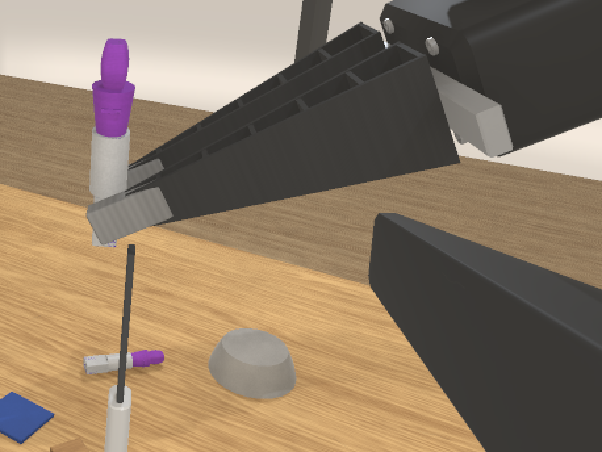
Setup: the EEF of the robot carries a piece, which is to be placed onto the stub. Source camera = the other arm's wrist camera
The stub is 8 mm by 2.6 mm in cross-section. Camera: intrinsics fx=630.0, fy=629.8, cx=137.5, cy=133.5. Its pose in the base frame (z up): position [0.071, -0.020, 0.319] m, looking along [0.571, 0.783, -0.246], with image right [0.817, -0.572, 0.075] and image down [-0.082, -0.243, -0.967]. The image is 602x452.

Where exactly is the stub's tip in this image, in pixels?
[131, 249]
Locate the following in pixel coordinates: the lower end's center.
[105, 236]
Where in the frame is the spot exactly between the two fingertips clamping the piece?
[97, 210]
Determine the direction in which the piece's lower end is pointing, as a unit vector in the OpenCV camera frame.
[-0.07, 0.93, 0.36]
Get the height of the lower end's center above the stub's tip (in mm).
1.2
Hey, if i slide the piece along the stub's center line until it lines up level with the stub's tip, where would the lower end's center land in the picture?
[105, 240]
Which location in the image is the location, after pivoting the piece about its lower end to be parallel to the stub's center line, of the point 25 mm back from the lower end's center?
[110, 166]
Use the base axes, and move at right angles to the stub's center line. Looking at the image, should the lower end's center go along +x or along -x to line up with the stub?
+x
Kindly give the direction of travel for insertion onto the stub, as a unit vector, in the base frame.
[0.00, 0.00, -1.00]
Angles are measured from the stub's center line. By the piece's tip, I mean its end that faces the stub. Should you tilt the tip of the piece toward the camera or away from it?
toward
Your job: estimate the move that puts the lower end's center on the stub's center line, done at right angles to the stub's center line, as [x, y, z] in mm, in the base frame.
[4.1, -10.1, 0.0]
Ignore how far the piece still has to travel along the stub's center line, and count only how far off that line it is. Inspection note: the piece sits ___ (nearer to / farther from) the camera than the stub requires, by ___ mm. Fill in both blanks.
Farther from, 5.9 mm
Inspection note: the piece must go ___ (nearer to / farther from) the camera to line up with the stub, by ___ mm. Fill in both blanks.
Nearer to, 5.9 mm
